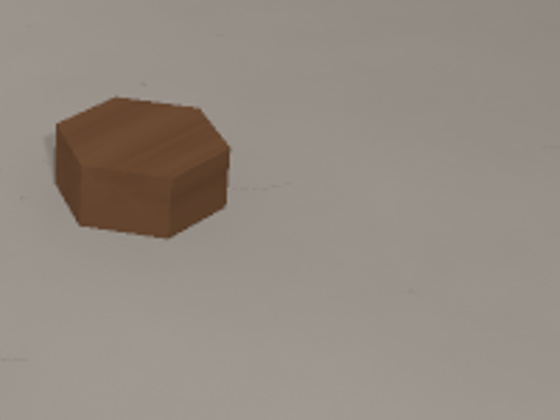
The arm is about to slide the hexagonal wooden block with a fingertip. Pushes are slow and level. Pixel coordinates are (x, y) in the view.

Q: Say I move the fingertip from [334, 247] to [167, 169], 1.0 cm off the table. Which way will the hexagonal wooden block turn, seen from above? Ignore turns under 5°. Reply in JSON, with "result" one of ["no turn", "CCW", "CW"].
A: {"result": "no turn"}

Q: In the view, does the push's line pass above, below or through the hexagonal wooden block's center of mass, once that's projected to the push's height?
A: Through it

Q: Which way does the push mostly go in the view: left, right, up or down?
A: left
